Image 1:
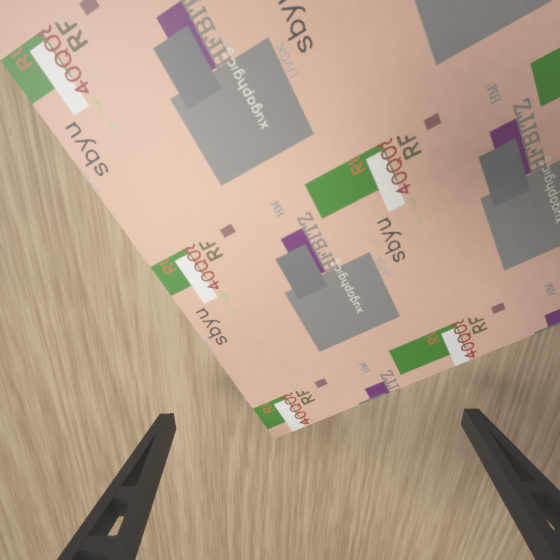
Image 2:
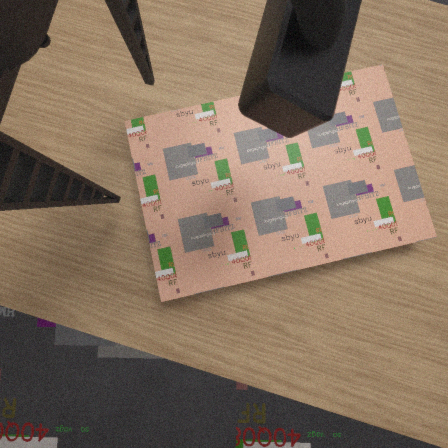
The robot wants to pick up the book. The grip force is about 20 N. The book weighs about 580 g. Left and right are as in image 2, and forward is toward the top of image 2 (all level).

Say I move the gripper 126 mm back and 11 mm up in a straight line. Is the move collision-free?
Yes.
